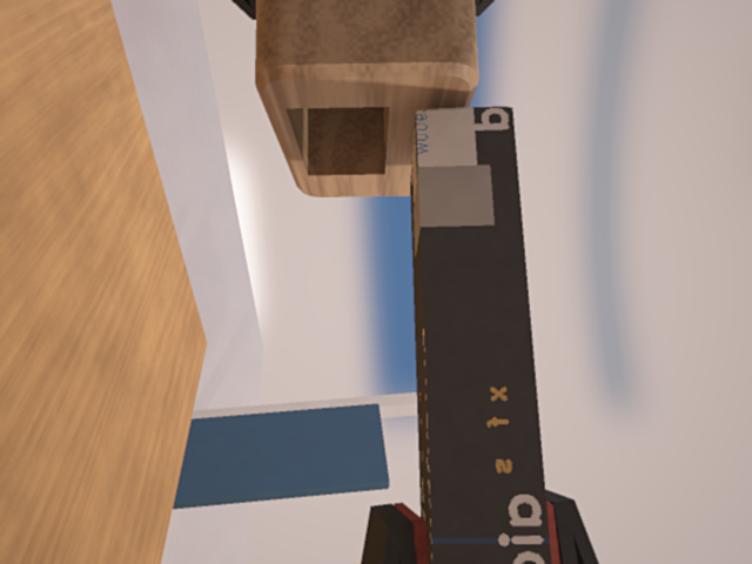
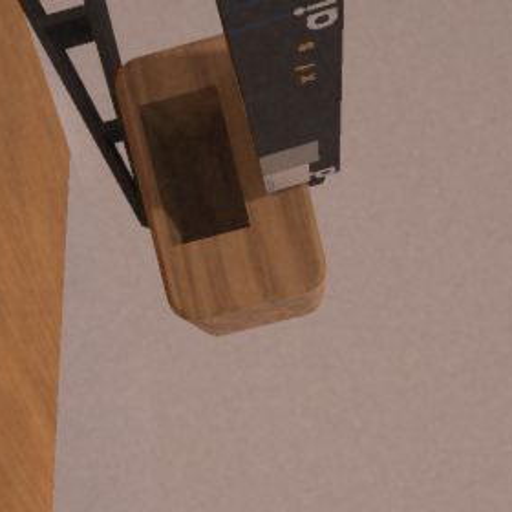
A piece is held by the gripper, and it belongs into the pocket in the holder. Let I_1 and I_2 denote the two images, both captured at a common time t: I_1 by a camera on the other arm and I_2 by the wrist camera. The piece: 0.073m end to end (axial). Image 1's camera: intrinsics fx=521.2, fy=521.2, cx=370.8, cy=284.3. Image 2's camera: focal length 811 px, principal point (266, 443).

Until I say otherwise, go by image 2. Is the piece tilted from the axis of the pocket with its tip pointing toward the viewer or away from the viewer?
Toward

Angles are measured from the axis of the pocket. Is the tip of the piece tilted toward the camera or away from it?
toward

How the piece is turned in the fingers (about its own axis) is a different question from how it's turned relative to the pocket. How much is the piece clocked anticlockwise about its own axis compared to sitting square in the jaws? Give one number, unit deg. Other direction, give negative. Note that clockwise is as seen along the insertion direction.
+14

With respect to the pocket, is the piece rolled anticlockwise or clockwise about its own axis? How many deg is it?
Anticlockwise, 2 deg

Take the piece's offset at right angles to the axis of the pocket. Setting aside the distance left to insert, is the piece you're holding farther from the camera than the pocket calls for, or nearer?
Farther

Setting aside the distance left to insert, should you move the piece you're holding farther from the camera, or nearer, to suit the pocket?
Nearer

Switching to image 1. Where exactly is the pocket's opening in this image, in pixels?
(342, 146)

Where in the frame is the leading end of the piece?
(453, 148)

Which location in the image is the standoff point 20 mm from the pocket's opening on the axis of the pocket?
(343, 246)

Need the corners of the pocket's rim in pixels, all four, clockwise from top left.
(285, 108), (389, 106), (385, 174), (307, 175)

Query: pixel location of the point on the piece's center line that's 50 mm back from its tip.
(468, 426)

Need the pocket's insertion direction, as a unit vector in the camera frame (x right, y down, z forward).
[-0.02, -0.99, 0.16]

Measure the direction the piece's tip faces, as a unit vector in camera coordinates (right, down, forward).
[-0.01, -0.97, 0.24]

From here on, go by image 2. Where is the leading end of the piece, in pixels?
(285, 118)

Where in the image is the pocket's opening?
(194, 166)

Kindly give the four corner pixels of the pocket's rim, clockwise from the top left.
(137, 105), (216, 84), (250, 226), (172, 246)

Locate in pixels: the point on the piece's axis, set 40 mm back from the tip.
(270, 12)

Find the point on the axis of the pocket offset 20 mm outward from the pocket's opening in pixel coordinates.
(178, 136)

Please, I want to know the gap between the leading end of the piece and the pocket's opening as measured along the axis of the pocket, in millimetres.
2.5 mm

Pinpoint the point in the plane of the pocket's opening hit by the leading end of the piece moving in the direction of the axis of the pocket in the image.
(285, 122)

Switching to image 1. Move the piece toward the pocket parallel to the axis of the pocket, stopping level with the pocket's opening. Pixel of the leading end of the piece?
(453, 135)

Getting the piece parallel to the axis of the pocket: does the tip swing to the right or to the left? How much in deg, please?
0 deg
